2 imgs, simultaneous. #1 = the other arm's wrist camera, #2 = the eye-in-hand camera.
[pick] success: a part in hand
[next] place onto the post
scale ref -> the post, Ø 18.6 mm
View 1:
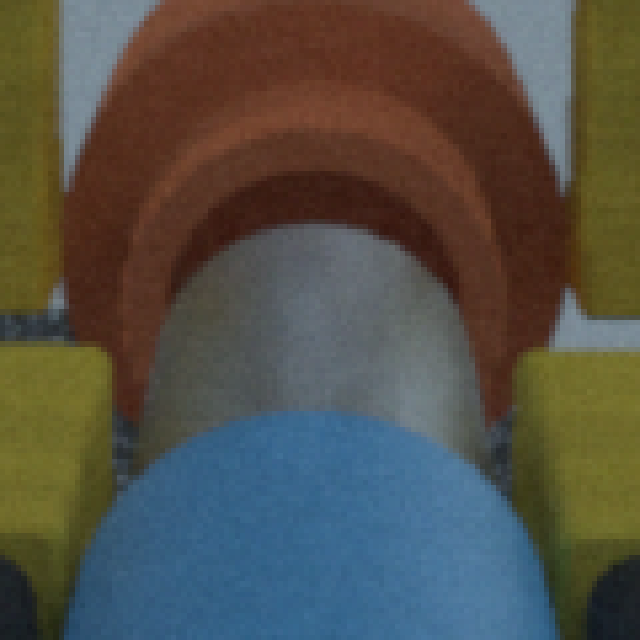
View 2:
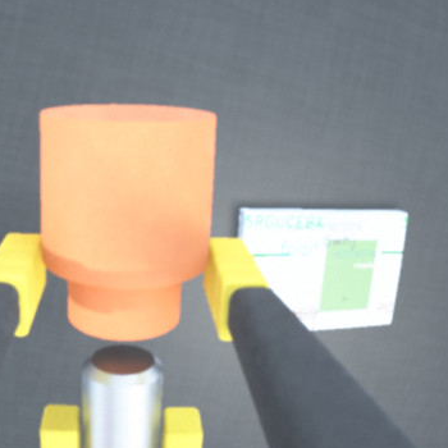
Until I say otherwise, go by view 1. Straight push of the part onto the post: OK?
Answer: Yes. It's lined up and straight, so push it straight on.
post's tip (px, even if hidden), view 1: (313, 368)
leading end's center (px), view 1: (313, 314)
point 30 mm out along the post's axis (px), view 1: (314, 236)
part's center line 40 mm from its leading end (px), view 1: (315, 166)
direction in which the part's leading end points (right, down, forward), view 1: [-0.01, 0.26, -0.97]
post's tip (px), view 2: (122, 359)
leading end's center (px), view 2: (123, 315)
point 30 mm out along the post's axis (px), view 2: (125, 234)
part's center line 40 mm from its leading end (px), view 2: (127, 134)
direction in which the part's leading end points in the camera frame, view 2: [-0.02, 0.97, 0.24]
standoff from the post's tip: 11.1 mm
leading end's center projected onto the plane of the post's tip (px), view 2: (122, 359)
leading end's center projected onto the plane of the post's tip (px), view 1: (313, 368)
